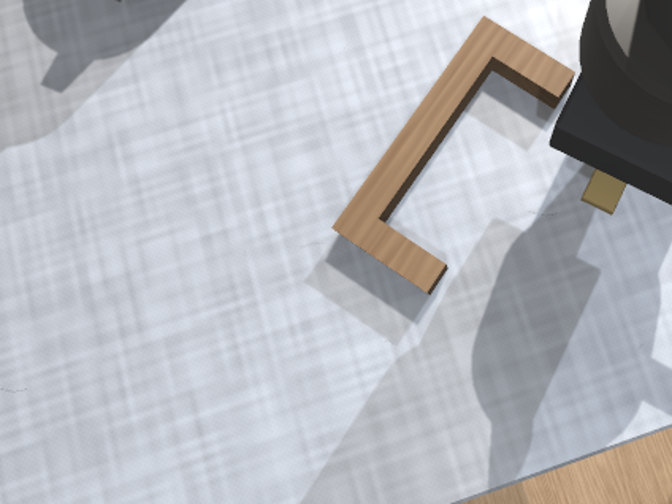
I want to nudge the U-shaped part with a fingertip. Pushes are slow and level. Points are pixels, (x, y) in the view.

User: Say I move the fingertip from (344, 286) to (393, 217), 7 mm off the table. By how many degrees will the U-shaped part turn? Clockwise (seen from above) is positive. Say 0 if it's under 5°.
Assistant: 0
